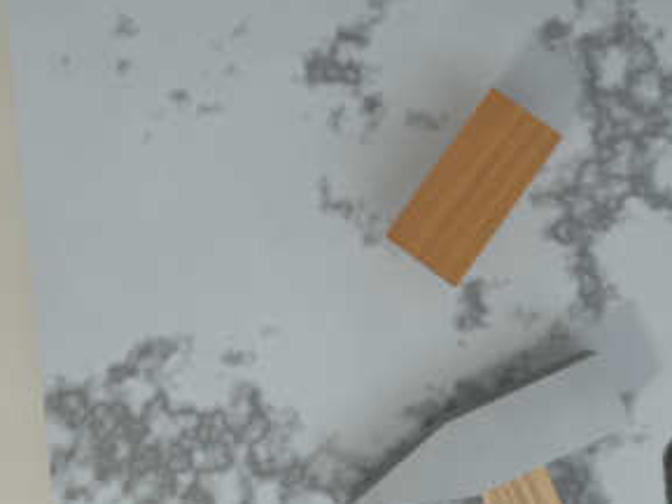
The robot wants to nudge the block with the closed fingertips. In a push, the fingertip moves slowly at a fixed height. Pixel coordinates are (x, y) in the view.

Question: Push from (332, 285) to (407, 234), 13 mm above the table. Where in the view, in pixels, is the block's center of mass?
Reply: (472, 189)

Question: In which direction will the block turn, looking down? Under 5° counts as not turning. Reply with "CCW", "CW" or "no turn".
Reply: no turn
